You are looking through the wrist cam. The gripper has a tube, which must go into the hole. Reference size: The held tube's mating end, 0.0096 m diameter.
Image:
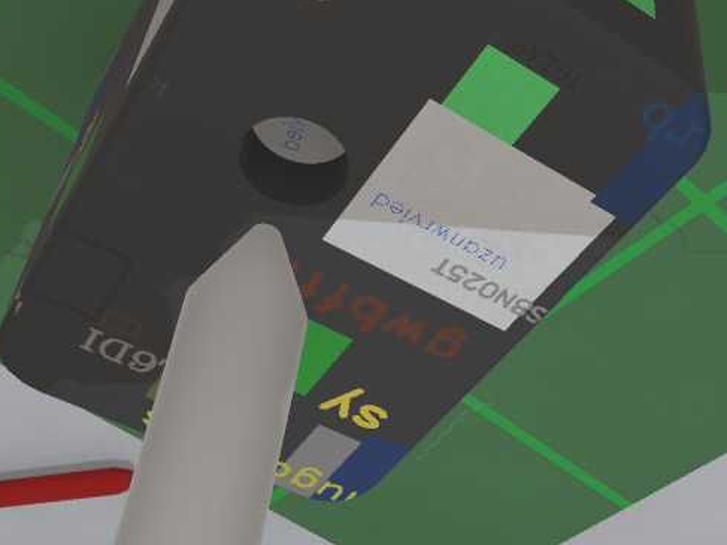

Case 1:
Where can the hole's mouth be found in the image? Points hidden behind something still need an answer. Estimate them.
[294, 162]
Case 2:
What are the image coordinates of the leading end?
[266, 233]
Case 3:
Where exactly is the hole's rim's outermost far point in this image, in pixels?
[284, 203]
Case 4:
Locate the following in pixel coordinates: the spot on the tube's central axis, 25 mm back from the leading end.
[202, 487]
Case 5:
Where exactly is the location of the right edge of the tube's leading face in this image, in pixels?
[280, 237]
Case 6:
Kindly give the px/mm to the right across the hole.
11.1
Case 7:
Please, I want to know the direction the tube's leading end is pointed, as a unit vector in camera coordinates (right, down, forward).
[0.04, -0.81, 0.59]
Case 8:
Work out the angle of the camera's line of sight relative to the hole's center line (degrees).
39°
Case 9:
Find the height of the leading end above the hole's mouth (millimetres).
15.2 mm
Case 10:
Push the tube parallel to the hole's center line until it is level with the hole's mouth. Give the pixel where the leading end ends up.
[291, 123]
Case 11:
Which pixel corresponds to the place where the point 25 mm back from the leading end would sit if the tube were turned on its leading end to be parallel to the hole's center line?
[211, 470]
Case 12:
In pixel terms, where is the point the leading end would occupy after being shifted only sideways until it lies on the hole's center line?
[269, 273]
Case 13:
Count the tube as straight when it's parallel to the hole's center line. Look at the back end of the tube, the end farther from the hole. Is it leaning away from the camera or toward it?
Away
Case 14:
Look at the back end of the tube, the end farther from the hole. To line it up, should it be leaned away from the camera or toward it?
Toward it
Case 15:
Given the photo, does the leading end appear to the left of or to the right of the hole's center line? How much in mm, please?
left, 1.0 mm
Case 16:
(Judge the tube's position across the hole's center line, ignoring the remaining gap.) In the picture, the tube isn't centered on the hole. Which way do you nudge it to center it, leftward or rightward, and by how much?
Rightward, 1.0 mm
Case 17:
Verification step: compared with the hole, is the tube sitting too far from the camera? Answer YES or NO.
NO
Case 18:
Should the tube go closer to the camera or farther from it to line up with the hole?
Farther
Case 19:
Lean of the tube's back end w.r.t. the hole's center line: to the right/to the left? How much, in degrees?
left, 1°
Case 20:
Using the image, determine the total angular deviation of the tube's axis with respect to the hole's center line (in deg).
6°
